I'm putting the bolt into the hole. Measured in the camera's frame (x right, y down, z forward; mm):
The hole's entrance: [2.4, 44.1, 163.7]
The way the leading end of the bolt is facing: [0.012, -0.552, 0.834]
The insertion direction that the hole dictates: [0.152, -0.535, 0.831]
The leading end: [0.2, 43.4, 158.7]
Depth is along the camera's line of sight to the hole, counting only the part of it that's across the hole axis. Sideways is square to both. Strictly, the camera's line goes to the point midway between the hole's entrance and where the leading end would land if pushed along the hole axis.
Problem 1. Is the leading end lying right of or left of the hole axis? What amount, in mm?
Left, 2.0 mm

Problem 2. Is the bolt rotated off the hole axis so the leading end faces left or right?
Left

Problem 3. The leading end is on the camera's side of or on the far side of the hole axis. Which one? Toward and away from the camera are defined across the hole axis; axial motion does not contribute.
Camera's side
